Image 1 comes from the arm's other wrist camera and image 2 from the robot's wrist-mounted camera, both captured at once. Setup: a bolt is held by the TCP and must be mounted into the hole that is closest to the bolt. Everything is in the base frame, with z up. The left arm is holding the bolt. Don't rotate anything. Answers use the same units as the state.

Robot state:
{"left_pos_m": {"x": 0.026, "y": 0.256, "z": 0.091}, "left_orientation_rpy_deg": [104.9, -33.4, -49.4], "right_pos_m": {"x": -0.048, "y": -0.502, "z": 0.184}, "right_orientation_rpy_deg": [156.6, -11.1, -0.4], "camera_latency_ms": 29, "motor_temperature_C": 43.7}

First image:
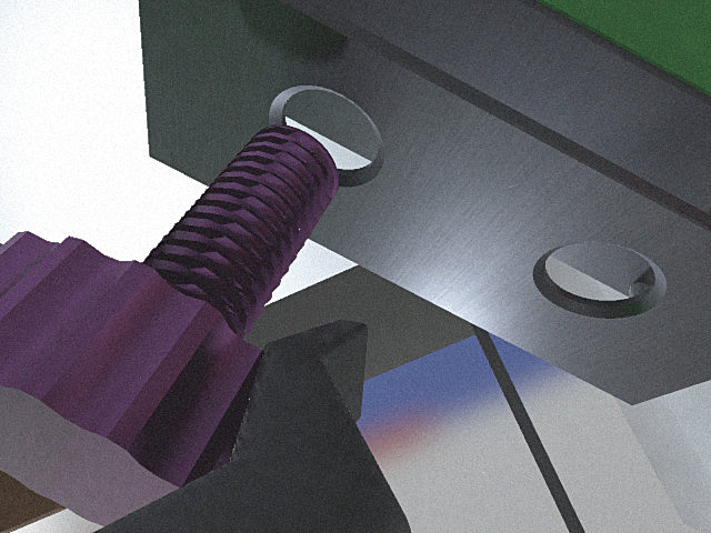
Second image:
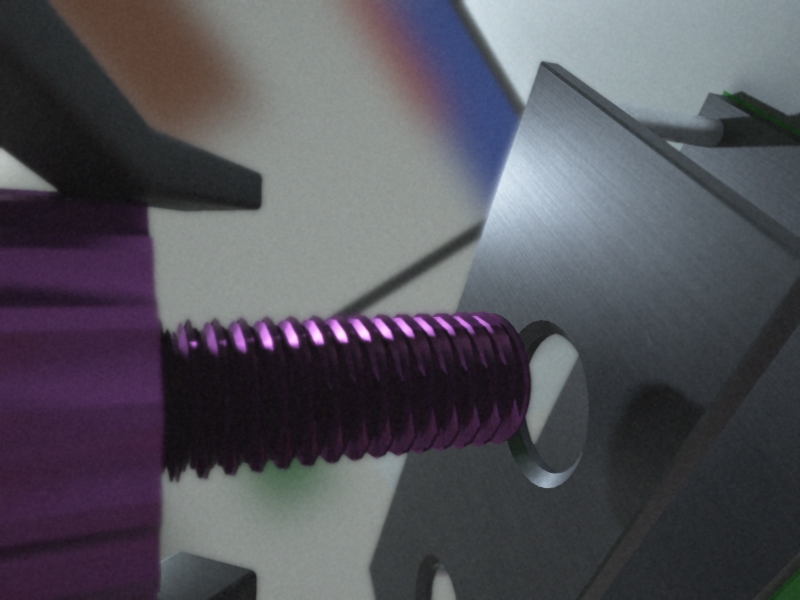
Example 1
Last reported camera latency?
29 ms
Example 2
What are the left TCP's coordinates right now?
{"x": 0.026, "y": 0.256, "z": 0.091}
